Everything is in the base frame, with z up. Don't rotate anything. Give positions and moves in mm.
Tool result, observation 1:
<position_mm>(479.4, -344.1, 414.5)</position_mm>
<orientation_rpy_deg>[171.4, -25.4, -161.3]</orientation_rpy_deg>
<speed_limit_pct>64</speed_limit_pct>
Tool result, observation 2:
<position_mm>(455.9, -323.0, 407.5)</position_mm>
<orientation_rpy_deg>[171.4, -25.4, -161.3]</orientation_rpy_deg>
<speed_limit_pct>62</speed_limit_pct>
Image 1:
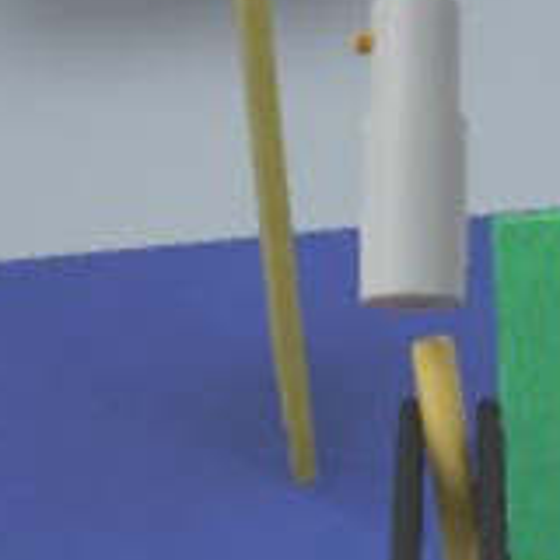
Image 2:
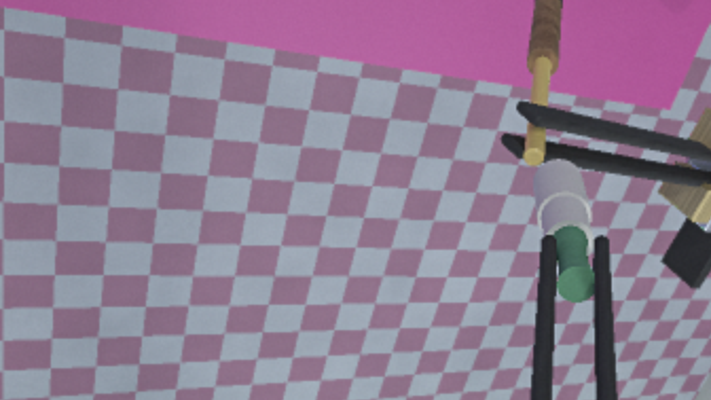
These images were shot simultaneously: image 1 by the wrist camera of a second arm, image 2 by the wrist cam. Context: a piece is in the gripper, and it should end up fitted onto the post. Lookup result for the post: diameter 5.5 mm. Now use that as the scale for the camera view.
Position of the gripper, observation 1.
(479.4, -344.1, 414.5)
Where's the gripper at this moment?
(455.9, -323.0, 407.5)
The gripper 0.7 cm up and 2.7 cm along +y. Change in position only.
(0.0, 27.0, 7.0)
